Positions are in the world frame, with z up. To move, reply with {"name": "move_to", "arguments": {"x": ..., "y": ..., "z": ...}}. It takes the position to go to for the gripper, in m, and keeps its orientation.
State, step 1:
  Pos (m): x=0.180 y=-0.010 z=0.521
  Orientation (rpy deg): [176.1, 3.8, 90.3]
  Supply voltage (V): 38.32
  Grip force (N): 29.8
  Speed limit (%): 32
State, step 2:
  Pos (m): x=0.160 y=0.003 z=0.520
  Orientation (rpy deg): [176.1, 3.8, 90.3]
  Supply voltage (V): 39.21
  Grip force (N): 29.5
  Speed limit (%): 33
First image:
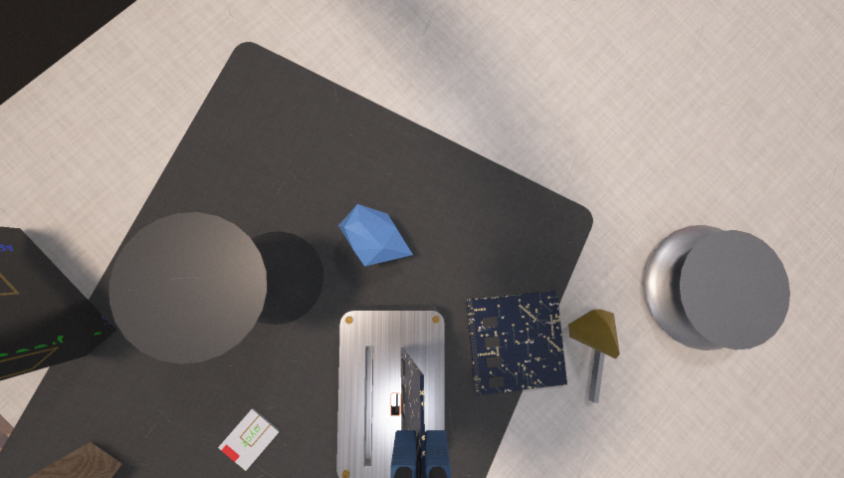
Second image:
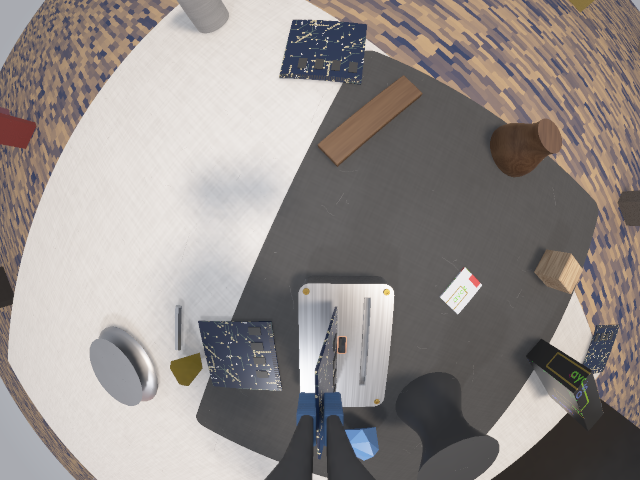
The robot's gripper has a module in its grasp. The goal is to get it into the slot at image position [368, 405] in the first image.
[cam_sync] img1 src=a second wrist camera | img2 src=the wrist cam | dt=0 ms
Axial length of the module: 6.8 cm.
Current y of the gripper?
0.003
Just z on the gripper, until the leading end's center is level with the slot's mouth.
{"name": "move_to", "arguments": {"x": 0.160, "y": 0.003, "z": 0.514}}
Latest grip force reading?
29.5 N
